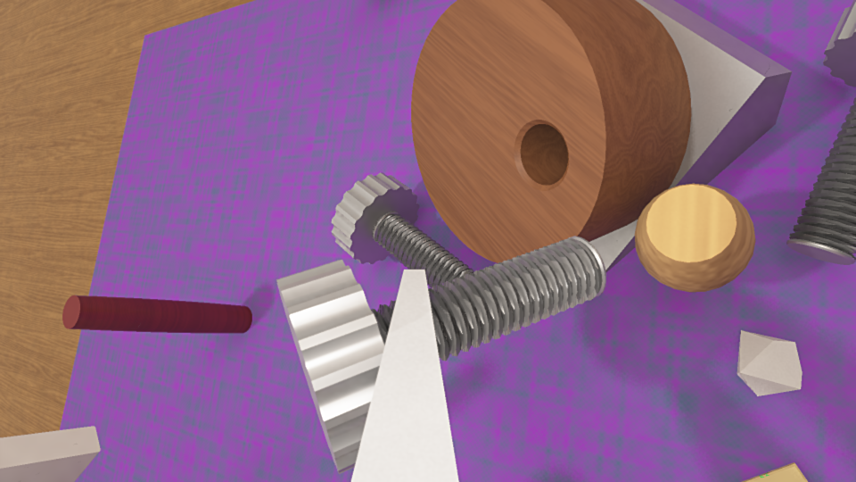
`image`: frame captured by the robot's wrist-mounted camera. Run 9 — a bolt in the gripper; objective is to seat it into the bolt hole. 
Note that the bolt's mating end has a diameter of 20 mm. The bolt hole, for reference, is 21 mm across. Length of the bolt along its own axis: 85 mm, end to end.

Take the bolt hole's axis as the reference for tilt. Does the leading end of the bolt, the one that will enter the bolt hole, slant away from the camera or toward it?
toward
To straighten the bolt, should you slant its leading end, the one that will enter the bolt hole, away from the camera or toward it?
away
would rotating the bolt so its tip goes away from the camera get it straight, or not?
yes
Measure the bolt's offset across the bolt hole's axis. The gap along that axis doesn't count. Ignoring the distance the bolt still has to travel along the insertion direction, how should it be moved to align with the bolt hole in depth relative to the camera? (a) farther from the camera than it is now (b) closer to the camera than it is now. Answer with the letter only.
a
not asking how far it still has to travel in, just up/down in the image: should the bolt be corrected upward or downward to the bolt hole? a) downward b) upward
b
